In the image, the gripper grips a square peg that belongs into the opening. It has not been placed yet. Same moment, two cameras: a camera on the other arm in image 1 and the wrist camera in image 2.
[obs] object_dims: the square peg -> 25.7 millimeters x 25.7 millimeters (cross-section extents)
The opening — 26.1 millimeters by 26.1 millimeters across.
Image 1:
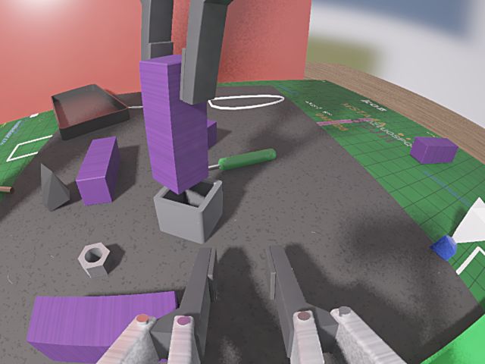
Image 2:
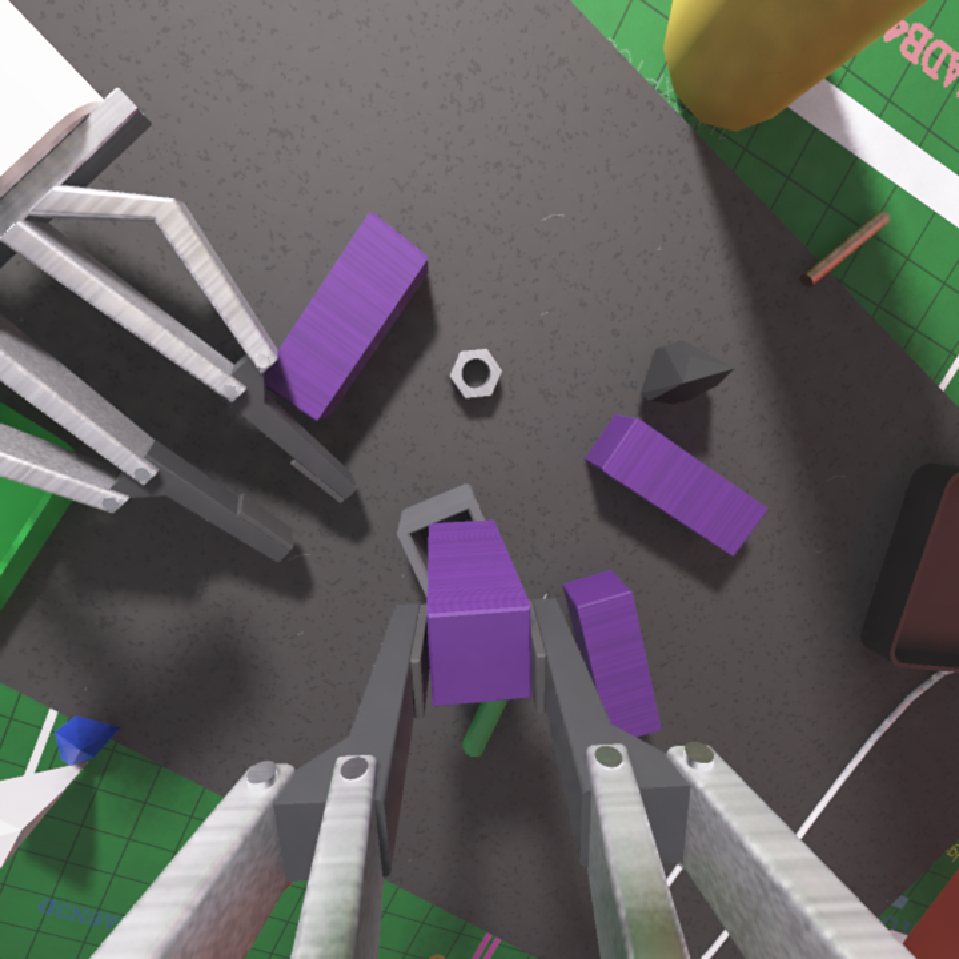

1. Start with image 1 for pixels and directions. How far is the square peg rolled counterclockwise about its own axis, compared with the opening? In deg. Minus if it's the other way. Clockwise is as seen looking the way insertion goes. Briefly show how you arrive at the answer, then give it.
Across its tip, its midline runs from [166, 186] to [194, 170]
Matched to the opening, that would run from [171, 188] to [189, 169]
So it's rolled about 20° clockwise
Answer: -20

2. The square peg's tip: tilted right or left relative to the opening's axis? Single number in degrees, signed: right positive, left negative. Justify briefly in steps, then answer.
Tip at [180, 178]
50 mm back along its center line: [174, 103]
If it were straight, that would be at [174, 103]
The difference has a component of 0.0 px left
At about 1.79 px/mm, that's 0.0 / 1.79 = 0.0 mm
Its back end leans asin(0.0 / 50) = 0° that way
Answer: 0

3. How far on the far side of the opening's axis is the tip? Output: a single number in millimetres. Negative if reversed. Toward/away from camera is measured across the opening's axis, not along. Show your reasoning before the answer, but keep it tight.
Image 1: tip at [180, 178], opening at [188, 189]
Image 2: tip at [462, 552], opening at [451, 550]
Let g be the gap along the axis, d the offset away from image 1's camera, and s the offset to the right in image 1
s ≈ -4.3 mm
In image 1 it looks 7.8 mm out along the axis: 0.81 g + 0.59 d + 0.01 s = 7.8
In image 2 it looks 4.5 mm across the axis (right is positive): 0.75 d - 0.66 s = 4.5
Solving: g = 8.1 mm, d = 2.2 mm
Answer: 2.2
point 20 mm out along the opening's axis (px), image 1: [186, 163]
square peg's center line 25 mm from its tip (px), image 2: [467, 577]
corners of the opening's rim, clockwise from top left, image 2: [409, 535], [468, 510], [491, 565], [434, 589]
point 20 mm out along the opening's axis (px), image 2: [453, 569]
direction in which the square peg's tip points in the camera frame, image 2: [-0.09, -0.21, 0.97]
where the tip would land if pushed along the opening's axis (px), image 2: [461, 545]
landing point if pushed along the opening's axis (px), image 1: [181, 188]
